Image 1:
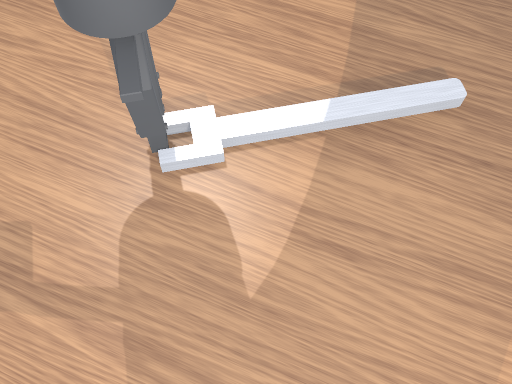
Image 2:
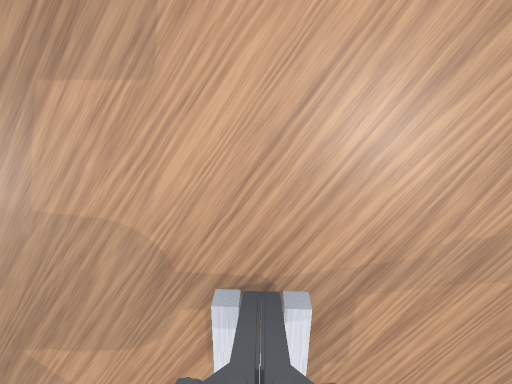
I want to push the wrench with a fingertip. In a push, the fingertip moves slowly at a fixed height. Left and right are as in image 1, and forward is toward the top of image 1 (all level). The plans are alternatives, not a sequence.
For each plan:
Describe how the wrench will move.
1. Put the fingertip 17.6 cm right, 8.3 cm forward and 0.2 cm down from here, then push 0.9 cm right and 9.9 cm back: It slides, and turns clockwise by about 30° (seen from above).
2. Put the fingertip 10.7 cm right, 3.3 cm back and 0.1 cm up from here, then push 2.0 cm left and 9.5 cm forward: It slides, and turns clockwise by about 25° (seen from above).
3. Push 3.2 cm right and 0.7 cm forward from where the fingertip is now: It slides along with almost no turn.
